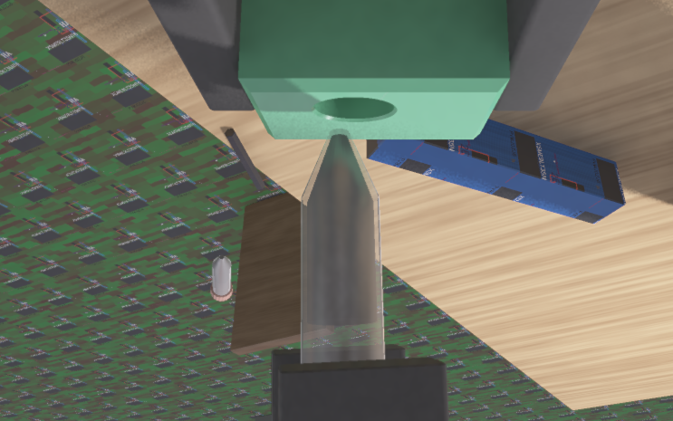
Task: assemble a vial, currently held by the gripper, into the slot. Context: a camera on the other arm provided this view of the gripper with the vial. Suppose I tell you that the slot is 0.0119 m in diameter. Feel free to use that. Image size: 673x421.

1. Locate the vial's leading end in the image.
[339, 131]
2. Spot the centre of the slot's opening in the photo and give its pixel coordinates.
[354, 110]
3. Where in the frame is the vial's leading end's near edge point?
[339, 128]
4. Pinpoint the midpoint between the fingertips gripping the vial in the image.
[347, 355]
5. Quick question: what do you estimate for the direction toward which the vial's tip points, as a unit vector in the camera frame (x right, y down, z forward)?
[-0.03, -0.94, 0.33]
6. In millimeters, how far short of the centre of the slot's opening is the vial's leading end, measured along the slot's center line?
3 mm
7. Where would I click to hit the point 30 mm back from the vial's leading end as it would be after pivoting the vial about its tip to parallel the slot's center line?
[336, 339]
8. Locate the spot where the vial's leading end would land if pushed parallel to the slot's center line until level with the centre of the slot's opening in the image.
[339, 111]
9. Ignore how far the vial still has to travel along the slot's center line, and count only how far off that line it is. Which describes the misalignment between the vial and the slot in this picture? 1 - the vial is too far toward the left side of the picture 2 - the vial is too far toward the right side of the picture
1
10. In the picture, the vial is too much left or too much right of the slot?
Too much left
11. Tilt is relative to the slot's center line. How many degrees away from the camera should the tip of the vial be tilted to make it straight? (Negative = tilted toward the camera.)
-5°
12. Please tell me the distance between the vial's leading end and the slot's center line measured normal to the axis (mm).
2 mm
